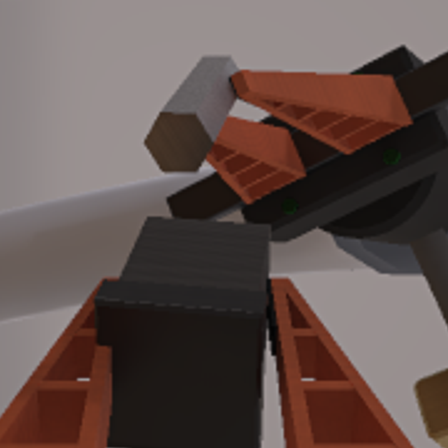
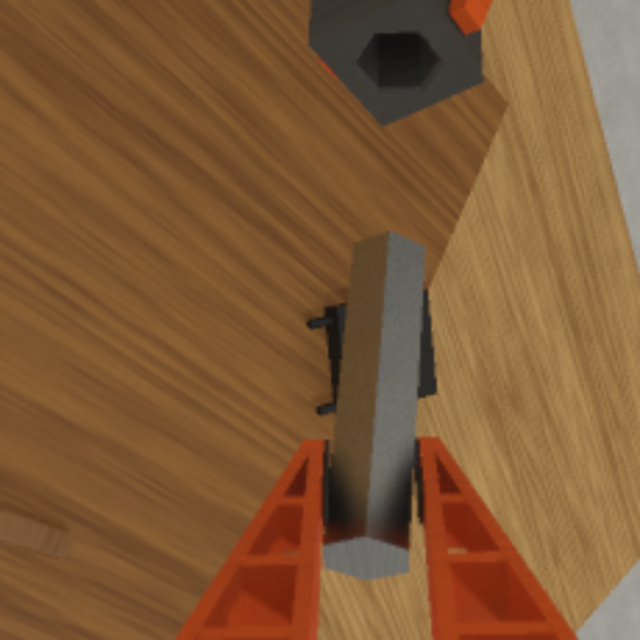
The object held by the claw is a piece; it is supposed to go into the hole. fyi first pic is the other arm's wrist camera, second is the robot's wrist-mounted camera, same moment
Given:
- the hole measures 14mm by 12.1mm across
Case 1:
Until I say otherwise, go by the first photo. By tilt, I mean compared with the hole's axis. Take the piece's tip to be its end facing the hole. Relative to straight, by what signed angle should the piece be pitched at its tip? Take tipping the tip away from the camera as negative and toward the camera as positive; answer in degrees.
-6°

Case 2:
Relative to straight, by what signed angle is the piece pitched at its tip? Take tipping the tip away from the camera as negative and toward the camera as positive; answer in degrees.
+6°

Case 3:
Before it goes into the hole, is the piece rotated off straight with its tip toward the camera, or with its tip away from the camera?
It's rotated with its tip toward the camera.

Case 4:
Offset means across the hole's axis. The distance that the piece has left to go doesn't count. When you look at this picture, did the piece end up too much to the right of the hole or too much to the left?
left

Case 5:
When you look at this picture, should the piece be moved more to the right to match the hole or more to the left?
right

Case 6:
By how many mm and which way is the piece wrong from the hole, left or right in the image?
13 mm left

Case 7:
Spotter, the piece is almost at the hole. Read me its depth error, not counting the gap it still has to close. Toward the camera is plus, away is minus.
+9 mm

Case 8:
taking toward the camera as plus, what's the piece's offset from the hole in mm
+9 mm
